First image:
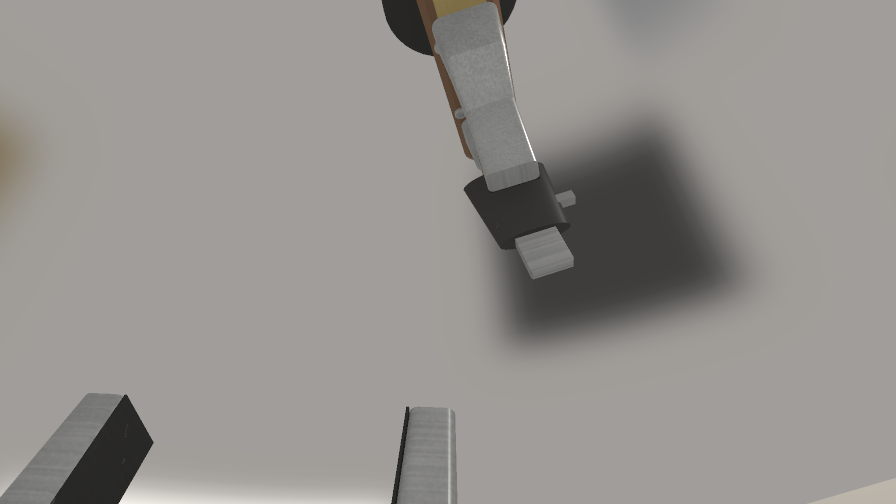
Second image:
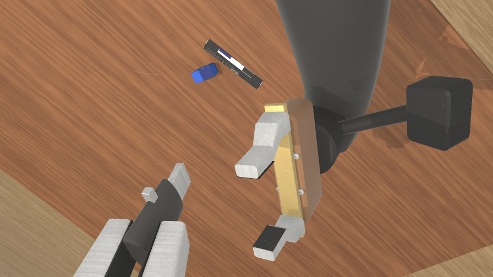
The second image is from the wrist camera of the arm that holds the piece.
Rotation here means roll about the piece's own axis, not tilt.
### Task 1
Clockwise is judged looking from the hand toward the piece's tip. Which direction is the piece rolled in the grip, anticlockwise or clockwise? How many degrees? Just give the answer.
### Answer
7 degrees anticlockwise
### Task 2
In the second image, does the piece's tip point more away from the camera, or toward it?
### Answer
away
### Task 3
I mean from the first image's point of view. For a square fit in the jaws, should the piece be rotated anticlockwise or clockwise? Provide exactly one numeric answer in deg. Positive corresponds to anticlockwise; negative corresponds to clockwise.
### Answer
7
